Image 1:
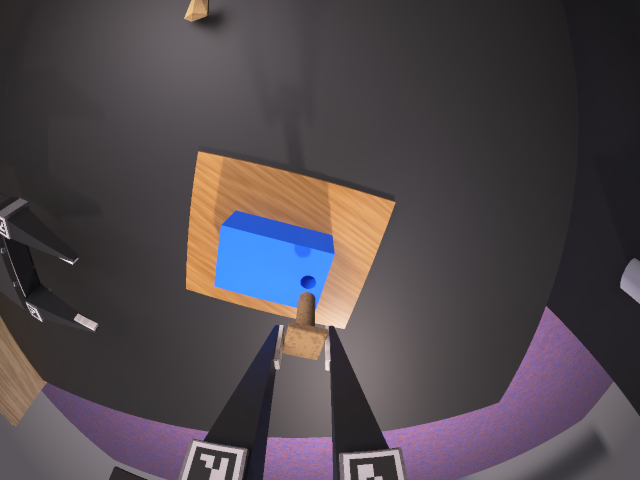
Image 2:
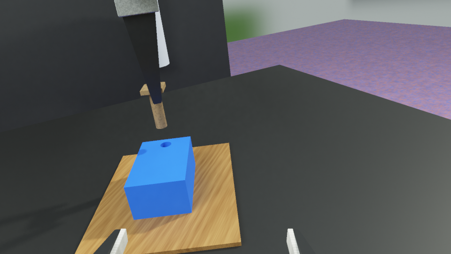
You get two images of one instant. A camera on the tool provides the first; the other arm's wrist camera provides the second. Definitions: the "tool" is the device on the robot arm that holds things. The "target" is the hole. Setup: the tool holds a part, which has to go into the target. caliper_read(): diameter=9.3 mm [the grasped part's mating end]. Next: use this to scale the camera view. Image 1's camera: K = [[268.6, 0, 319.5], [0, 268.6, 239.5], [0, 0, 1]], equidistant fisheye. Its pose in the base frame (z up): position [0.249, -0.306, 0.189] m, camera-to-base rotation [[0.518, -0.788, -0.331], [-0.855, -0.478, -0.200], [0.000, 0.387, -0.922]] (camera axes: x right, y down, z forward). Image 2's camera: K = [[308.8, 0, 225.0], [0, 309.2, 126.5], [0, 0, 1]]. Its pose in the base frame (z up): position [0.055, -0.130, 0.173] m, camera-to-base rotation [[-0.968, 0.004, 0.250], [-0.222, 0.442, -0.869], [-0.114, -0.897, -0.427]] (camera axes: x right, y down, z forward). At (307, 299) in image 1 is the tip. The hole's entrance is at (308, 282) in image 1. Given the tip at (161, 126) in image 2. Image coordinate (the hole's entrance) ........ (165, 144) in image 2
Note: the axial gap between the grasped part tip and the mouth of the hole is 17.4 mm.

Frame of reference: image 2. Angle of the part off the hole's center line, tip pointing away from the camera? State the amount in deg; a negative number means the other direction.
0
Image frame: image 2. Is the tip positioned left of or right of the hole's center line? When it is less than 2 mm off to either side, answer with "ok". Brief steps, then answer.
Tip at (161, 126), hole at (165, 144)
Gap along the axis ≈ 17.4 mm
Pushed straight in, it lands at (165, 144)
Its miss has a component of 0.0 px left
Scale that way ≈ 1.17 px/mm
Offset = 0.0 / 1.17 = 0.0 mm
So: ok
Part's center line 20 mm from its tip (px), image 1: (305, 322)
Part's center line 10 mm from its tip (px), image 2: (159, 115)
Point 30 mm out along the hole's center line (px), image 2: (158, 112)
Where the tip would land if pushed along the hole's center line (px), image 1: (308, 282)
